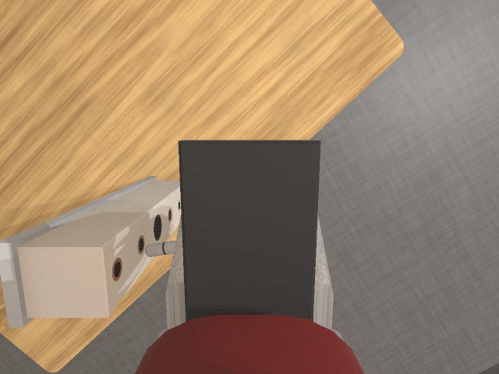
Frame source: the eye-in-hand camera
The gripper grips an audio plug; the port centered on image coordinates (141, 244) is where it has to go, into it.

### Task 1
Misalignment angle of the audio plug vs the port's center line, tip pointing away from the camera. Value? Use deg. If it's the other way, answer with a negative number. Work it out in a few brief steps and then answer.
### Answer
Tip at (147, 250)
10 mm back along its center line: (166, 248)
If it were straight, that would be at (167, 250)
The difference has a component of 0.7 px nearer to the camera
At about 0.55 px/mm, that's 0.7 / 0.55 = 1.3 mm
Its tail end leans asin(1.3 / 10) = 7° that way, so its tip points further from the camera
Final answer: 7

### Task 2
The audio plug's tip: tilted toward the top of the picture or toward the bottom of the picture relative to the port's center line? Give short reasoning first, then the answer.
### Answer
Tip at (147, 250)
10 mm back along its center line: (166, 248)
If it were straight, that would be at (167, 250)
The difference has a component of 2.8 px toward the top of the picture
At about 2.07 px/mm, that's 2.8 / 2.07 = 1.4 mm
Its tail end leans asin(1.4 / 10) = 8° that way, so its tip points toward the bottom of the picture
Final answer: down

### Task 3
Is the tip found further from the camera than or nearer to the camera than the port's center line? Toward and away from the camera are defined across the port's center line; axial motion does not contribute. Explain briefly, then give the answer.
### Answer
Tip at (147, 250), port at (141, 244)
Gap along the axis ≈ 7.7 mm
Pushed straight in, it lands at (131, 250)
Its miss has a component of 8.8 px nearer to the camera
Scale that way ≈ 0.72 px/mm
Offset = 8.8 / 0.72 = 12.2 mm
Final answer: nearer
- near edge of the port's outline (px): (138, 244)
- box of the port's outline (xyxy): [138, 238, 143, 251]
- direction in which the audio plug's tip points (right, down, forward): [-0.98, 0.16, 0.10]
